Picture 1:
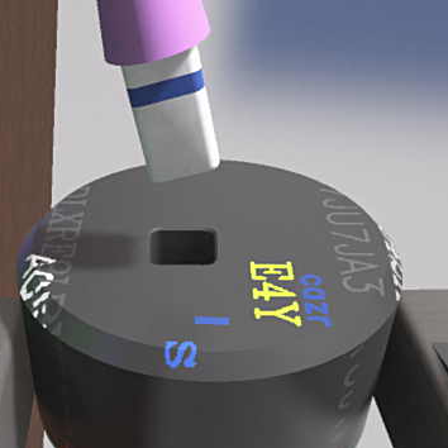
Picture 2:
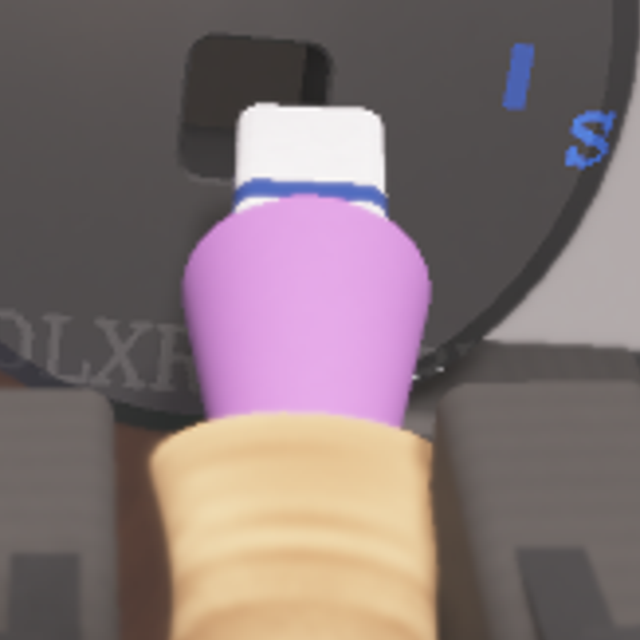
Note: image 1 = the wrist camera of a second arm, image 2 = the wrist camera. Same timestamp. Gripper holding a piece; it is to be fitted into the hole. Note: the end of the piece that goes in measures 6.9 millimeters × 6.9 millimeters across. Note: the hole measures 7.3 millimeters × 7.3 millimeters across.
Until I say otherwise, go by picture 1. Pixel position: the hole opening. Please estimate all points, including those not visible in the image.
(182, 245)
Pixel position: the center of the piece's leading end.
(183, 163)
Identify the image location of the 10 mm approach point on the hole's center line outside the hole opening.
(183, 161)
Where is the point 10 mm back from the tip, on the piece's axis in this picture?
(160, 61)
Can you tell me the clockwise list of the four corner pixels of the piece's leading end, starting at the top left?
(149, 158), (215, 142), (220, 168), (150, 185)
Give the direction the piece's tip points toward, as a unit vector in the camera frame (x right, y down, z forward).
[0.26, 0.76, 0.59]
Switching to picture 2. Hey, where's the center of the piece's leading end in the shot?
(306, 170)
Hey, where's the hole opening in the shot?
(254, 113)
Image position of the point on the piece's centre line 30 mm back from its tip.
(303, 542)
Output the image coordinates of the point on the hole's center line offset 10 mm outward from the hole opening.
(268, 163)
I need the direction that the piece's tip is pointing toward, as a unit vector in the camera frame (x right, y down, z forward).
[0.09, -0.65, 0.75]
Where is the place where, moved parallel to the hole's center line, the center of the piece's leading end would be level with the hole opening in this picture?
(288, 116)
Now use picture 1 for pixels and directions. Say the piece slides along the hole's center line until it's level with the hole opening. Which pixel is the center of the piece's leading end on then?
(181, 254)
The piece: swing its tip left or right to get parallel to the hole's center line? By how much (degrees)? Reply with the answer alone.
Left, 13°
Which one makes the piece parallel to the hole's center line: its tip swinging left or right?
Left
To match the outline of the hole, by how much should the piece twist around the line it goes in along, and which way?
Clockwise, 4°.
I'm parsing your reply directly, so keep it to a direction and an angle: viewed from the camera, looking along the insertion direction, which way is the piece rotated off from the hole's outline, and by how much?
counterclockwise 4°
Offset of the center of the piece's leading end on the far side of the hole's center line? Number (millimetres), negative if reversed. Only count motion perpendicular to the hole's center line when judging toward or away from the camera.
-1.8
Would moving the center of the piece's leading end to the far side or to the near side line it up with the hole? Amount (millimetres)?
Far side, 1.8 mm
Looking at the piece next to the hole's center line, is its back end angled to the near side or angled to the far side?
Far side
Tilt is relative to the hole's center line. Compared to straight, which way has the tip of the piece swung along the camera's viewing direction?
Toward the camera
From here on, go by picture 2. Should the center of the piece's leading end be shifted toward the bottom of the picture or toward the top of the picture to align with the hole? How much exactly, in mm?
Up, 0.2 mm
